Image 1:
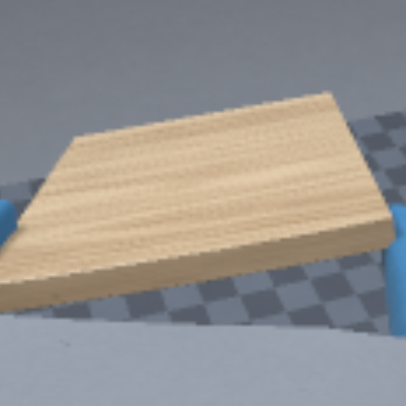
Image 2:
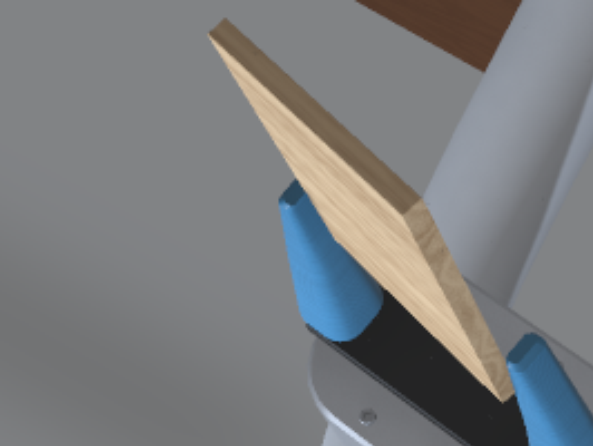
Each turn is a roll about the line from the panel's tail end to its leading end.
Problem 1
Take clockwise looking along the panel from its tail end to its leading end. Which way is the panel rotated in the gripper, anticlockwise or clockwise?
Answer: anticlockwise

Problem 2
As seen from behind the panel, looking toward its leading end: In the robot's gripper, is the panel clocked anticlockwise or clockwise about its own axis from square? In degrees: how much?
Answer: anticlockwise, 9°

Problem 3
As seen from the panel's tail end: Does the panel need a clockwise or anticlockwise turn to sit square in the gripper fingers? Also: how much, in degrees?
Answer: clockwise, 9°

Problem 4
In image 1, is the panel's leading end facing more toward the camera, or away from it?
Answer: away

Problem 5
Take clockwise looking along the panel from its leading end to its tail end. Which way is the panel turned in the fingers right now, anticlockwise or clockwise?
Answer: clockwise
